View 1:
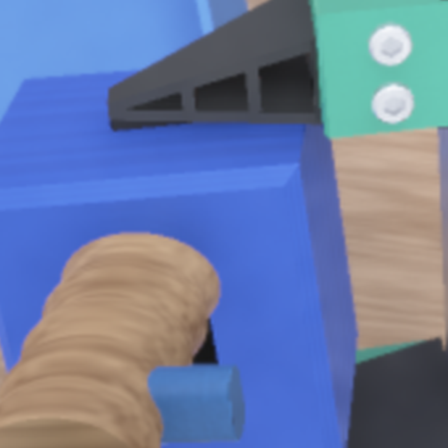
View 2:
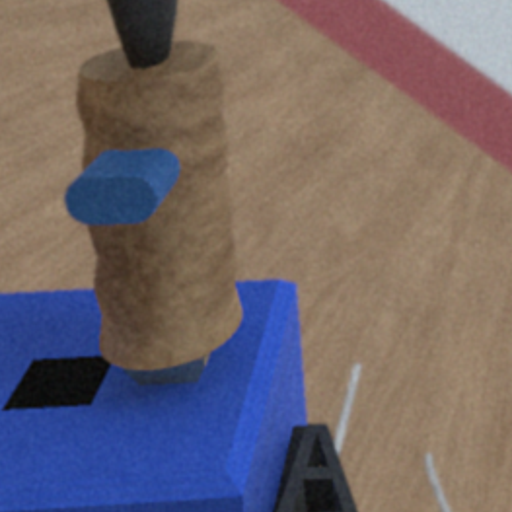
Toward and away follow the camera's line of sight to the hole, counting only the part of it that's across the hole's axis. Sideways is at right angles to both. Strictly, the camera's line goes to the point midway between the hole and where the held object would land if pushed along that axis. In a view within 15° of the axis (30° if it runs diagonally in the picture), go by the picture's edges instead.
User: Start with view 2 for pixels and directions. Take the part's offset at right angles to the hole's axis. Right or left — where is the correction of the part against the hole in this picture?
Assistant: Left
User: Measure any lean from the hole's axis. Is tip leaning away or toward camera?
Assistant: toward
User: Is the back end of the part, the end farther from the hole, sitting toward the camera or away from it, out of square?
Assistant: Away from it
